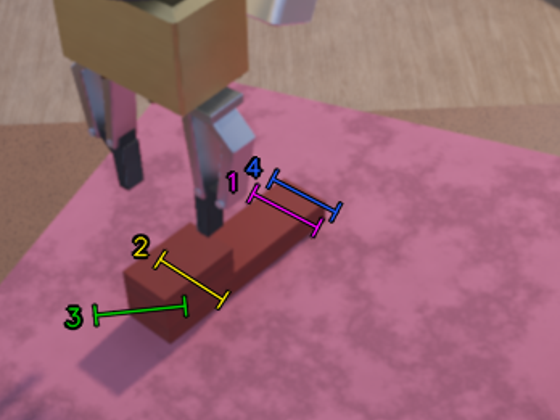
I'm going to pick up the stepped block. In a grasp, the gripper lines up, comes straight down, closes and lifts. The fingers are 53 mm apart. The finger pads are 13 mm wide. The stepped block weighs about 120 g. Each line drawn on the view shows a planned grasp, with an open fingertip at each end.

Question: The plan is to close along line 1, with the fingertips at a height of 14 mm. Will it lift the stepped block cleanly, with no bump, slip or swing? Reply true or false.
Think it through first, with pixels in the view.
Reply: Open fingertips: (252, 193) and (317, 227)
Way in: clear.
The fingers overlap it by 4 mm from their tips.
Width at the pads: 35 mm
Once gripped, the pads press on it head-on.
Weight: about 120 g
Center of mass: (214, 261), 64 mm horizontally from the middle of where it's gripped
The pads can hold that.
Answer: true
